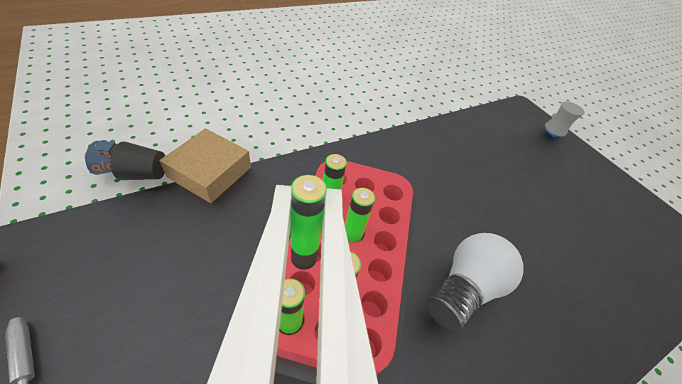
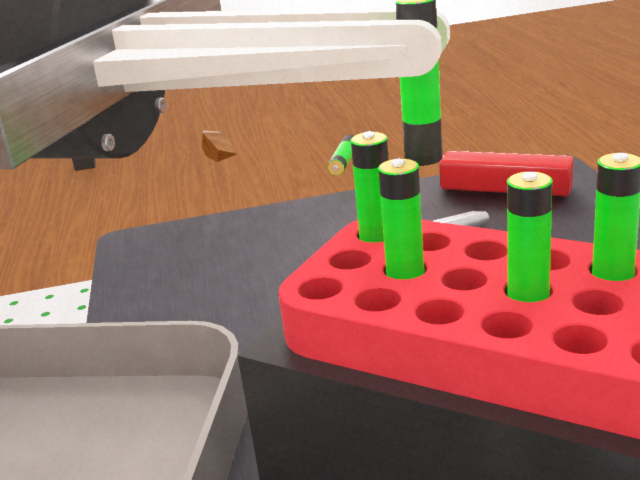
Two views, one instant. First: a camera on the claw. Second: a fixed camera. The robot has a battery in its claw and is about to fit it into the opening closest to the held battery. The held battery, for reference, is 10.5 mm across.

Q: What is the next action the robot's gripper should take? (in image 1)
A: It's lined up and straight, so guide it straight in.
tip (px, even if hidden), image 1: (304, 258)
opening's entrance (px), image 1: (302, 282)
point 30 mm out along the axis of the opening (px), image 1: (304, 251)
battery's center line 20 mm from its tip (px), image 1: (306, 231)
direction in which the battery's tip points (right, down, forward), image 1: [-0.12, 0.62, 0.77]
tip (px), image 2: (423, 159)
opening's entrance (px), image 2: (429, 240)
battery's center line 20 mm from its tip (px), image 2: (420, 89)
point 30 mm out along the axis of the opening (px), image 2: (424, 144)
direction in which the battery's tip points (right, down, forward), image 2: [0.10, 0.89, 0.44]
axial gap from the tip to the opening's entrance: 25 mm
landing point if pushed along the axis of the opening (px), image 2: (427, 240)
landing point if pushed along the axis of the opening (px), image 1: (302, 283)
